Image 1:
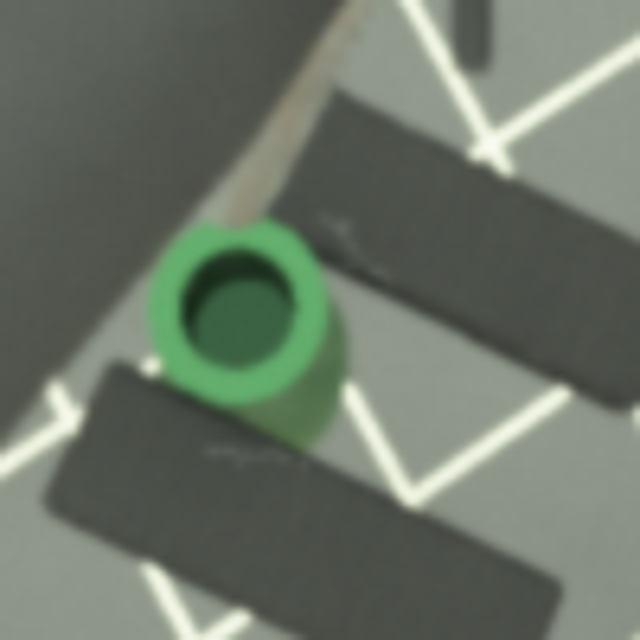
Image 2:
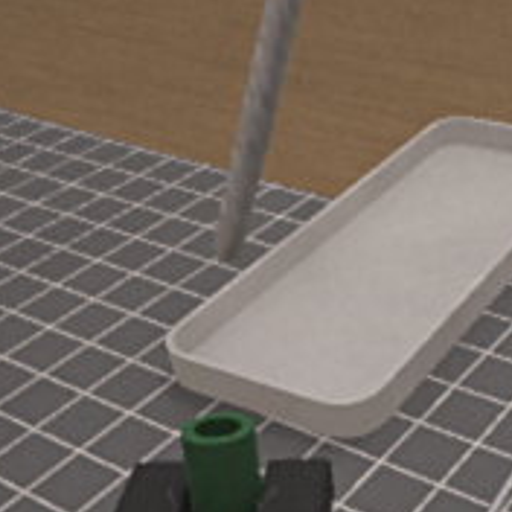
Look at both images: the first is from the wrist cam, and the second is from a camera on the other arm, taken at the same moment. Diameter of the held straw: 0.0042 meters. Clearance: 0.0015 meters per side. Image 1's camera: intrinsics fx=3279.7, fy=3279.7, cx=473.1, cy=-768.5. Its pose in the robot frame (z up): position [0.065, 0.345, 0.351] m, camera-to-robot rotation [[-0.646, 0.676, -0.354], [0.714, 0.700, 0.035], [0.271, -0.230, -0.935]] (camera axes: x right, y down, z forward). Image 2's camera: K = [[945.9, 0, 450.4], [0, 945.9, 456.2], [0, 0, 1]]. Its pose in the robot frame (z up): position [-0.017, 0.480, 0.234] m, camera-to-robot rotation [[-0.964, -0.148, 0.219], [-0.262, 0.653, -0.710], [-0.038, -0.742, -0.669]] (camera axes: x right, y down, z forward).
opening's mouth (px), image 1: (237, 308)
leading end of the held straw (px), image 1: (233, 192)
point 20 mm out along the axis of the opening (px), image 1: (229, 286)
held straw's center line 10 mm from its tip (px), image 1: (271, 119)
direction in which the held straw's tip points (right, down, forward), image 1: [-0.25, 0.60, 0.76]
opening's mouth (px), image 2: (217, 427)
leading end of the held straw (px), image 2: (226, 253)
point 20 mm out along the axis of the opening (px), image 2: (198, 296)
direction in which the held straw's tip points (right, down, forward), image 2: [-0.33, 0.81, 0.49]
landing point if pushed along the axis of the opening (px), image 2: (247, 421)
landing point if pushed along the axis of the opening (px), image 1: (242, 231)
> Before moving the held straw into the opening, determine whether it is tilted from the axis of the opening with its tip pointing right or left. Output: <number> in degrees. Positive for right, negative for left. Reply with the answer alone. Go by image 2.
-18.5
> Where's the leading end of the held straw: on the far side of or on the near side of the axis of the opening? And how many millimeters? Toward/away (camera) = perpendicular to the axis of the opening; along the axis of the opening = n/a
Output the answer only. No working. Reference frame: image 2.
0.6 mm to the far side
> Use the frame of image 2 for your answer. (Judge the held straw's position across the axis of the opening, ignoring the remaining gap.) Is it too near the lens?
No
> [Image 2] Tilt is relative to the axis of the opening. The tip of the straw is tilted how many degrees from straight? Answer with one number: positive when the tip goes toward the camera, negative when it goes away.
-9.2°
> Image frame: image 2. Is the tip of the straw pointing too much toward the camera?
No
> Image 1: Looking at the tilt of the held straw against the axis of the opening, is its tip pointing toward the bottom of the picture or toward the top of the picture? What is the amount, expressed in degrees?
16.5° down
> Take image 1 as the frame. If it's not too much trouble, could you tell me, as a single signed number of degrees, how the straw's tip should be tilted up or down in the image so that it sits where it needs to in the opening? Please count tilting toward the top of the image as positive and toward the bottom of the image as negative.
+16.5°
